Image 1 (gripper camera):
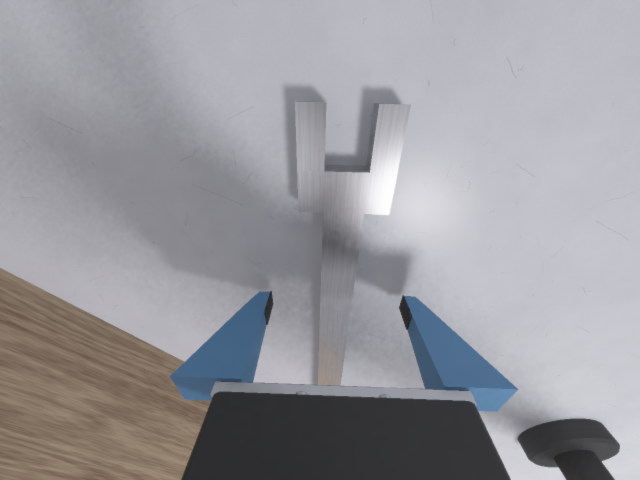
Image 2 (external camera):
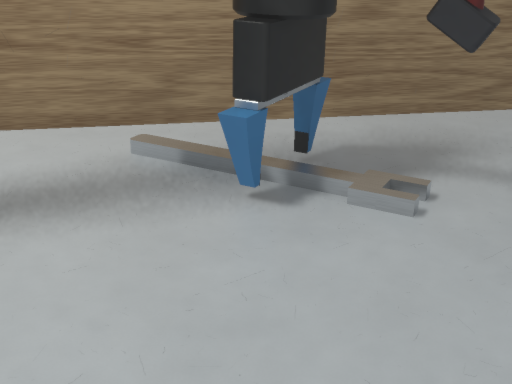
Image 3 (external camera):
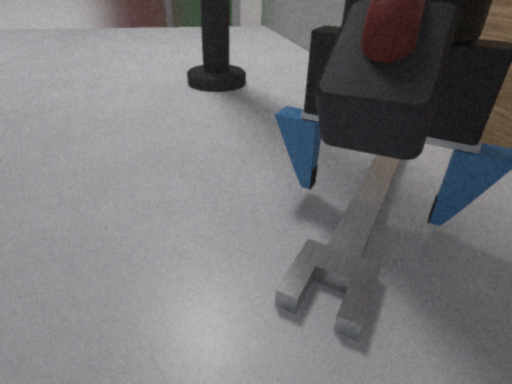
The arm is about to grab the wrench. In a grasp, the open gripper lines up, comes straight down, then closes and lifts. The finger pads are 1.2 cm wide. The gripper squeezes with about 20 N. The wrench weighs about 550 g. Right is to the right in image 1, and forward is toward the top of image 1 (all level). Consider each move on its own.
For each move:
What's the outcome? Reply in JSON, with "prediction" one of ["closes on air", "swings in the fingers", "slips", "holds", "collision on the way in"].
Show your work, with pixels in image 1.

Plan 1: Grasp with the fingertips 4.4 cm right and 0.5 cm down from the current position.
Open fingertips: (338, 293) and (464, 297)
Their height above the table: 0.4 cm
Way in: a finger hits the wrench at (339, 296).
Answer: {"prediction": "collision on the way in"}

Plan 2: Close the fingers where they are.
Open fingertips: (272, 297) and (400, 301)
Their height above the table: 0.9 cm
Way in: clear.
The fingers overlap it by 0.3 cm from their tips.
Width at the pads: 1.9 cm
Once gripped, the pads press on it head-on.
Weight: about 550 g
Center of mass: (335, 296), 0.0 cm horizontally from the middle of where it's gripped
The pads can hold that.
Answer: {"prediction": "holds"}

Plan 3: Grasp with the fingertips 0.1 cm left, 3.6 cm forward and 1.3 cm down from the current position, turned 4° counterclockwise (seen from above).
Open fingertips: (268, 245) and (404, 241)
Their height above the table: -0.4 cm
Way in: a finger hits the table at (408, 235).
Answer: {"prediction": "collision on the way in"}

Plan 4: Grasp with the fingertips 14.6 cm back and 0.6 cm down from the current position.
Open fingertips: (289, 393) and (371, 396)
Their height above the table: 0.3 cm
Way in: clear.
Between the pads: nothing. They close 0.4 cm to the side of it.
Answer: {"prediction": "closes on air"}

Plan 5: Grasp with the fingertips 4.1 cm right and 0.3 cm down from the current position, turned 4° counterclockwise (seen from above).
Open fingertips: (333, 298) and (462, 296)
Their height above the table: 0.6 cm
Way in: a finger hits the wrench at (333, 299).
Answer: {"prediction": "collision on the way in"}

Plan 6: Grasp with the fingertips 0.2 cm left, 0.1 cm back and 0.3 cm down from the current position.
Open fingertips: (270, 294) and (395, 298)
Their height above the table: 0.6 cm
Way in: clear.
The fingers overlap it by 0.6 cm from their tips.
Width at the pads: 2.0 cm
Once gripped, the pads press on it head-on.
Weight: about 550 g
Center of mass: (335, 296), 0.0 cm horizontally from the middle of where it's gripped
The pads can hold that.
Answer: {"prediction": "holds"}
